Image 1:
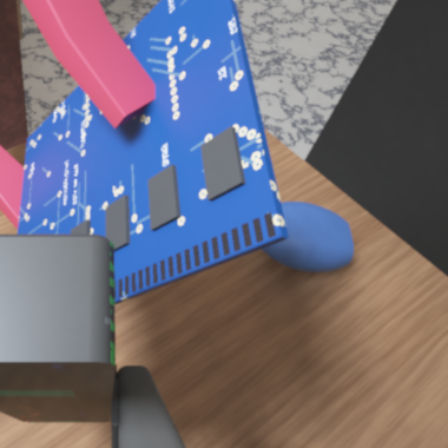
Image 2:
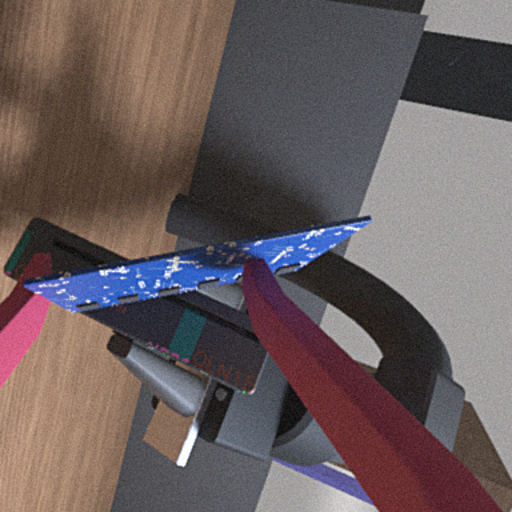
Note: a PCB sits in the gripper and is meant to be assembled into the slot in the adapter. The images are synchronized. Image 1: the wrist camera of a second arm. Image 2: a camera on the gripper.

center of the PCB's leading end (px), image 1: (101, 308)
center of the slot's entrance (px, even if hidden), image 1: (81, 324)
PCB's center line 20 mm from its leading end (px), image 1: (101, 218)
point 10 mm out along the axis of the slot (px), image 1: (82, 280)
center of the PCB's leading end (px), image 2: (184, 290)
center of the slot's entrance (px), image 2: (151, 288)
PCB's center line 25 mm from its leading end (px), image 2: (188, 279)
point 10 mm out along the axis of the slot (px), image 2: (151, 283)
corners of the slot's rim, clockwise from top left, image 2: (57, 240), (255, 333), (253, 339), (55, 245)
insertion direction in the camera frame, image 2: [0.03, 0.32, 0.95]
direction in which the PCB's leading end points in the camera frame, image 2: [0.02, 0.32, 0.95]
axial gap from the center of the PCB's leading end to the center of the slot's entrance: 0 mm
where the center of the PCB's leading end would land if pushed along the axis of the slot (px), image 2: (184, 290)
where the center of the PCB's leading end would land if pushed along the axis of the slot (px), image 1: (101, 309)
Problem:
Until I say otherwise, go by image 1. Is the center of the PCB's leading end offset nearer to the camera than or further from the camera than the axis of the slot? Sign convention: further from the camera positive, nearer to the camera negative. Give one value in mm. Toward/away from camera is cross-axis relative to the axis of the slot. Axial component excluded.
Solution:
-12
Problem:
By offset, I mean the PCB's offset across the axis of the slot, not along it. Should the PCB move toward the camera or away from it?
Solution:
away
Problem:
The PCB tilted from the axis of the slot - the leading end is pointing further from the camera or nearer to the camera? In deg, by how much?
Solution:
further, 0.2°
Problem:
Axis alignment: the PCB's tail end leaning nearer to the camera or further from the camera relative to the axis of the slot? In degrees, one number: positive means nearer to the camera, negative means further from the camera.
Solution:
0.2
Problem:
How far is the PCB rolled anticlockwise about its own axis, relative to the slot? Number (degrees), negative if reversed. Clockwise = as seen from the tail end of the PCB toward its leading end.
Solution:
35.8
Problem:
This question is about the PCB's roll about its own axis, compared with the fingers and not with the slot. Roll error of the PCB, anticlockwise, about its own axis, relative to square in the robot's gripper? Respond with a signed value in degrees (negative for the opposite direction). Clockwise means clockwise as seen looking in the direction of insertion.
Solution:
10.2
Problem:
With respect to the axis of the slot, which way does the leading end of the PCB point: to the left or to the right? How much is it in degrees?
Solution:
right, 0.1°
